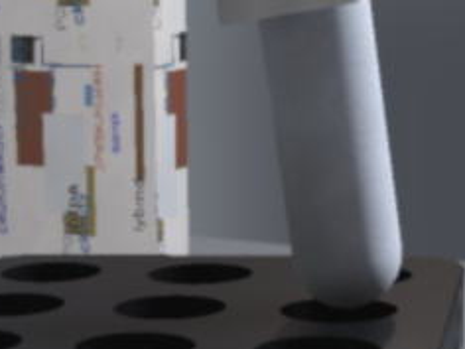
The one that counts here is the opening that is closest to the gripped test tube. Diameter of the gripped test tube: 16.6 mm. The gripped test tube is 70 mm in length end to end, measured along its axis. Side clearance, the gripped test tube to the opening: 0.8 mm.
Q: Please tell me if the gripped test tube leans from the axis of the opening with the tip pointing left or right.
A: Right

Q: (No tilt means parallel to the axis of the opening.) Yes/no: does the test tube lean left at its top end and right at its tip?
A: yes

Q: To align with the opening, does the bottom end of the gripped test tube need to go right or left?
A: Left

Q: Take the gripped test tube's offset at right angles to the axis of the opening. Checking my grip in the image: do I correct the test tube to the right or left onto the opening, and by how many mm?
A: Left, 2.3 mm
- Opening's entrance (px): (338, 309)
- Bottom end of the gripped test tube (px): (353, 305)
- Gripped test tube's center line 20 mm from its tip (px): (336, 181)
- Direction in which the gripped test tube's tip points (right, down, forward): [0.20, 0.94, 0.28]
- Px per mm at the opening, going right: 6.5

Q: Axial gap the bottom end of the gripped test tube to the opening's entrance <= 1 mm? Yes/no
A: Yes
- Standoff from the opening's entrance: 0.4 mm
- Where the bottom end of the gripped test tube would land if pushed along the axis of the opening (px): (353, 307)
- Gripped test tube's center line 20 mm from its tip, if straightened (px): (355, 179)
